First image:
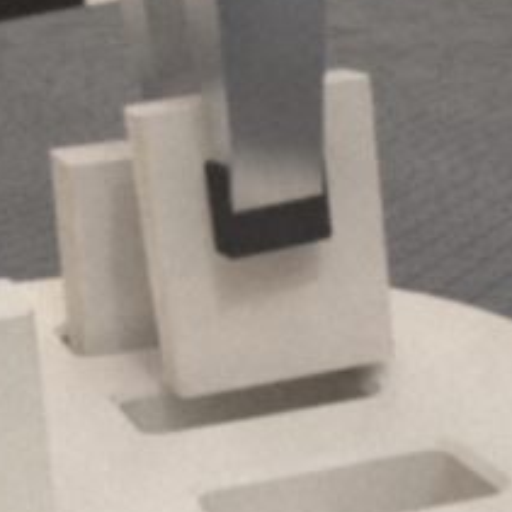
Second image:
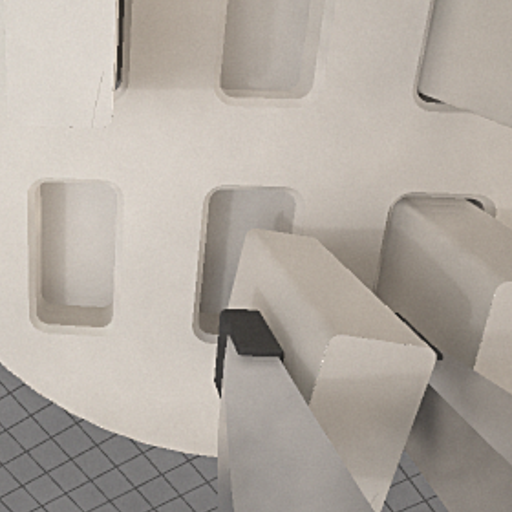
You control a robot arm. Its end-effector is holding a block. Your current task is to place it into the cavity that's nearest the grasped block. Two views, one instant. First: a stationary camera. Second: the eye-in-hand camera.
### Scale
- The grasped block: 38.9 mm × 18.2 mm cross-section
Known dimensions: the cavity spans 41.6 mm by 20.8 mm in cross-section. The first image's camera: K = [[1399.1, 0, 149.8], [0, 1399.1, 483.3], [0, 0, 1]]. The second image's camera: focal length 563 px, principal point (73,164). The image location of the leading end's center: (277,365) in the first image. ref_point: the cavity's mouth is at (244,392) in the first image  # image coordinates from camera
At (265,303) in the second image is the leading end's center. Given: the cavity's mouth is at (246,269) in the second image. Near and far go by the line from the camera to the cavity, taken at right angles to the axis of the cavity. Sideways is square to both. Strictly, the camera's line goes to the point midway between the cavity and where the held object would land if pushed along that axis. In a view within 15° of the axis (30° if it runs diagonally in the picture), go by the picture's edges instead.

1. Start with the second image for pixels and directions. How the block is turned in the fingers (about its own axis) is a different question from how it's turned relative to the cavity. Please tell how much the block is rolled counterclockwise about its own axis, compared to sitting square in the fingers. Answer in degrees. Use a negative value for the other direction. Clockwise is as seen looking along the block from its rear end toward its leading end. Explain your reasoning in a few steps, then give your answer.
Across its leading end, its midline runs from (229,298) to (300,309)
Square in the fingers, that would run from (229,303) to (301,304)
So it's rolled about 8° clockwise
Final answer: -8

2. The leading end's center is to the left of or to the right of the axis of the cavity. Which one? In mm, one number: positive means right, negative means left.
1.0

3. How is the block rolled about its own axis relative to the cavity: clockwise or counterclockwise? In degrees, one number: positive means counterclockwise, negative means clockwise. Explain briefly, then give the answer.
Across its leading end, its midline runs from (229,298) to (300,309)
Matched to the cavity, that would run from (229,303) to (301,304)
So it's rolled about 8° clockwise
Final answer: -8

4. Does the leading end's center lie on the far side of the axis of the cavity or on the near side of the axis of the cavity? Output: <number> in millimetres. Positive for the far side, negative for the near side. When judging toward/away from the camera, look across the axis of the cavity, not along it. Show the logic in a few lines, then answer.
The second image: leading end at (265,303), cavity at (246,269)
The first image: leading end at (277,365), cavity at (244,392)
Let g be the gap along the axis, d the offset away from the second image's camera, and s the offset to the right in the second image
s ≈ 1.0 mm
In the second image it looks 9.5 mm out along the axis: 0.51 g + 0.86 d - 0.01 s = 9.5
In the first image it looks 4.6 mm out along the axis: 0.94 g + 0.25 d + 0.25 s = 4.6
Solving: g = 2.0 mm, d = 9.9 mm
Final answer: 9.9

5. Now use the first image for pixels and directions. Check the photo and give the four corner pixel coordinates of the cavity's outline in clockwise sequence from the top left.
(113,393), (330,356), (379,391), (146,433)

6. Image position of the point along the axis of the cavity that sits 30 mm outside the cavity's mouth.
(236,222)

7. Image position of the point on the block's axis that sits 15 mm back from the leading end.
(267,283)

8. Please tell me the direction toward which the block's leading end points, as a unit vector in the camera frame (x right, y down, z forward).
[0.15, 0.92, 0.36]

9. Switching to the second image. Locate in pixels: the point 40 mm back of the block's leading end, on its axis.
(332,410)

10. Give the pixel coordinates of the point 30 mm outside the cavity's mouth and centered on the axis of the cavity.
(276,341)

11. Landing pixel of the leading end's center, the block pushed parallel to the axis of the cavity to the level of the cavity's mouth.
(263,299)

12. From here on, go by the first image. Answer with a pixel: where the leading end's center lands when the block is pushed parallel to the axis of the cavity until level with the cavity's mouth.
(278,375)

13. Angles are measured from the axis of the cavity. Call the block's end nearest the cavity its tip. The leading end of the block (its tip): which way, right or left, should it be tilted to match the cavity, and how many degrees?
Left, 5°

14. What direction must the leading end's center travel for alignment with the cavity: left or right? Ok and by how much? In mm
left, 6.1 mm

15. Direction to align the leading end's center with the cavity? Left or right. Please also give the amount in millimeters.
left, 6.1 mm
